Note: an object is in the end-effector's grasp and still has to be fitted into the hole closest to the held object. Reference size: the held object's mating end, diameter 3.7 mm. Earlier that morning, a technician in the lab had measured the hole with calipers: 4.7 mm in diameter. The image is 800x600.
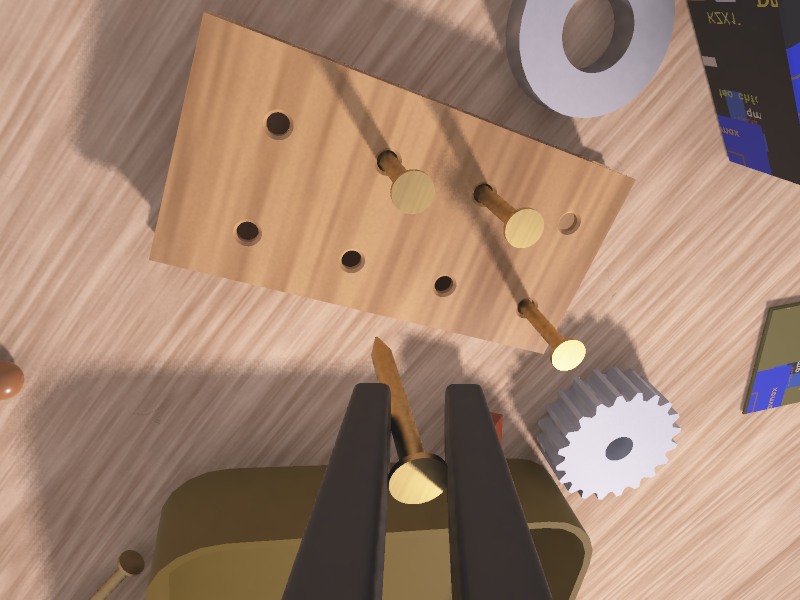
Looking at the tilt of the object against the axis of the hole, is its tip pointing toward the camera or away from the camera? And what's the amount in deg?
toward, 1°
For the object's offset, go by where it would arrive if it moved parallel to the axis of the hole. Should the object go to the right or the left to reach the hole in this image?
The right
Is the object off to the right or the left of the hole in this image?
The left
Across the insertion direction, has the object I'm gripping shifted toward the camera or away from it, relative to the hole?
It has shifted away from the camera.
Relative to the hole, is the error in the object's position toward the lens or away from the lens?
Away from the lens
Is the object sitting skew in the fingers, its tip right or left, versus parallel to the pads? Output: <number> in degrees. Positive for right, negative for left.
-13
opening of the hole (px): (352, 261)
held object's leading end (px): (376, 337)
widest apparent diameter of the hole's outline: 21 px
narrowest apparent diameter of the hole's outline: 19 px
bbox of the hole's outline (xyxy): [341, 251, 362, 270]
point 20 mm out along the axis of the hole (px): (366, 299)
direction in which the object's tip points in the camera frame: [-0.19, -0.47, 0.86]
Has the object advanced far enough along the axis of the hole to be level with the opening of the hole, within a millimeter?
no
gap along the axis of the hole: 3.35 cm
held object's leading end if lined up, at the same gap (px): (378, 333)
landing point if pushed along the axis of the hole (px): (350, 264)
